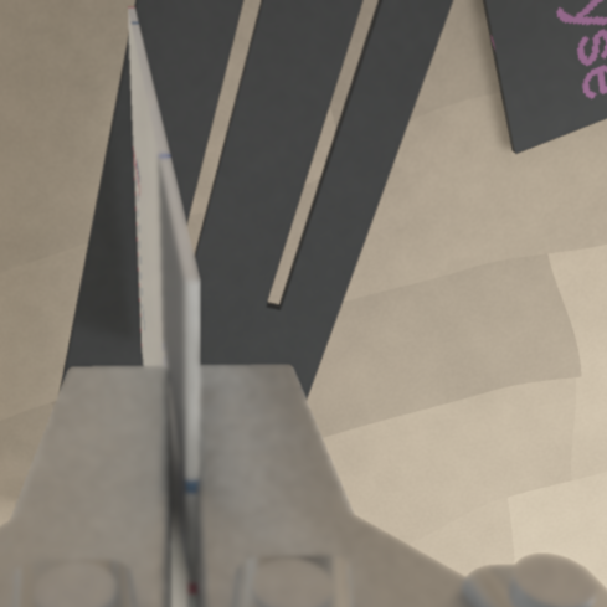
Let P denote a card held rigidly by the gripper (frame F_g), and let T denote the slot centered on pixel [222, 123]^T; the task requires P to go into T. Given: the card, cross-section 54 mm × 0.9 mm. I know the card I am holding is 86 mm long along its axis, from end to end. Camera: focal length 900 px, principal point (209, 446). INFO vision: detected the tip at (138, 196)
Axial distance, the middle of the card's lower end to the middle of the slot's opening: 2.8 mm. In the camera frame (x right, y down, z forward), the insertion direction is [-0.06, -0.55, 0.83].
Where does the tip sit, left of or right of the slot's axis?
Left
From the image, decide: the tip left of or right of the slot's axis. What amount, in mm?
Left, 14.1 mm
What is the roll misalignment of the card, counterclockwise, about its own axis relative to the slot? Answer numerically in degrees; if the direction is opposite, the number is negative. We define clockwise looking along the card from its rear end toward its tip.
14
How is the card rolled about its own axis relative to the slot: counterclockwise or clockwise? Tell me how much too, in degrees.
Counterclockwise, 14°
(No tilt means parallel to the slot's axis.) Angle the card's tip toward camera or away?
away
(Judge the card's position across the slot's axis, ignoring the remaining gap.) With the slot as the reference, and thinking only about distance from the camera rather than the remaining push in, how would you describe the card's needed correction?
Closer to the camera
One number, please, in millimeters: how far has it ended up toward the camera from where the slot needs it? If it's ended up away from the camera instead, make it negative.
-8.7 mm
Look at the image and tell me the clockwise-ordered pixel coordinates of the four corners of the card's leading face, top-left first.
(128, 17), (134, 17), (146, 339), (141, 339)
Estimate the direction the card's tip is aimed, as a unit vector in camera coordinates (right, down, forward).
[-0.11, -0.59, 0.80]
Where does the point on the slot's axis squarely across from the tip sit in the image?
(223, 128)
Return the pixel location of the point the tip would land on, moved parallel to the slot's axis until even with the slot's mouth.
(138, 190)
